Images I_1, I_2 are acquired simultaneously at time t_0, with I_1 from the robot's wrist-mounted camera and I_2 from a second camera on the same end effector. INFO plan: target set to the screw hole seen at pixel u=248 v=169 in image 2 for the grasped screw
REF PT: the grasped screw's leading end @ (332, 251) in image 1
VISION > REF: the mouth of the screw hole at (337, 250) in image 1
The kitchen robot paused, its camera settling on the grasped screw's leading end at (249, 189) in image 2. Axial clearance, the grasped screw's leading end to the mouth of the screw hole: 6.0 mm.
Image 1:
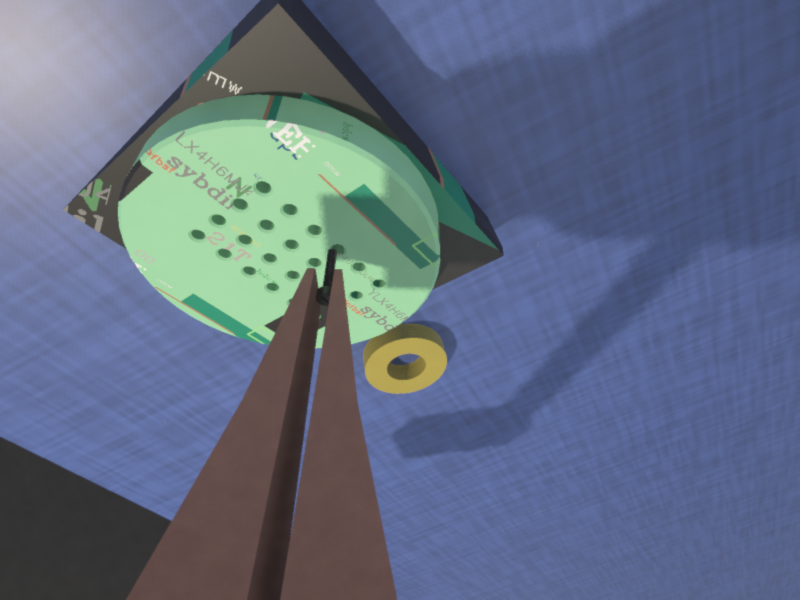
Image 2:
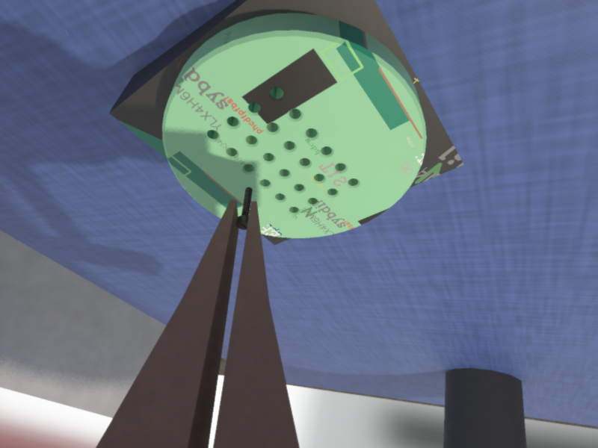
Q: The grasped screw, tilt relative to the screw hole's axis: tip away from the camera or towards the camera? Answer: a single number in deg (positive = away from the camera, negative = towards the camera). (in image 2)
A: -0.1
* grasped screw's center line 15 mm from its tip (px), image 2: (244, 217)
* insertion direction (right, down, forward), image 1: [0.03, -0.77, 0.64]
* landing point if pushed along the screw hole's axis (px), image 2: (250, 179)
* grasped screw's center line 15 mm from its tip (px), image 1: (327, 288)
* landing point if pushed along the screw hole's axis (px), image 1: (334, 237)
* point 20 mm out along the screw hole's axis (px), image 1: (330, 298)
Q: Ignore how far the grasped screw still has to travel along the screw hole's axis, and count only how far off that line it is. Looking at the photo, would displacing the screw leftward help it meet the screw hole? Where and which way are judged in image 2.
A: Yes
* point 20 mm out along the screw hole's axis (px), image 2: (243, 205)
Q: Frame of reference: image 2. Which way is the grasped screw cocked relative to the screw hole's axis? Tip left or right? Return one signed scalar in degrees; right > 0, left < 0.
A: 0.3
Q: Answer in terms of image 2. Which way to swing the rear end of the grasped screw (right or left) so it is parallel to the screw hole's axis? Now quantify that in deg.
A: right, 0.3°
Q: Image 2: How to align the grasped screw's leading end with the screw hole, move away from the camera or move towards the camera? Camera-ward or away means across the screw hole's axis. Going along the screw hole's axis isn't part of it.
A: towards
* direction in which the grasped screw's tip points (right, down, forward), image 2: [0.03, -0.77, 0.64]
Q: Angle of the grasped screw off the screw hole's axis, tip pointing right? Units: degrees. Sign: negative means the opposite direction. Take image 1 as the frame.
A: -0.3
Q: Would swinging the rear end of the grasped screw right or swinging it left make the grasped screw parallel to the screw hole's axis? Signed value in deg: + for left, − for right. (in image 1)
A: 0.3
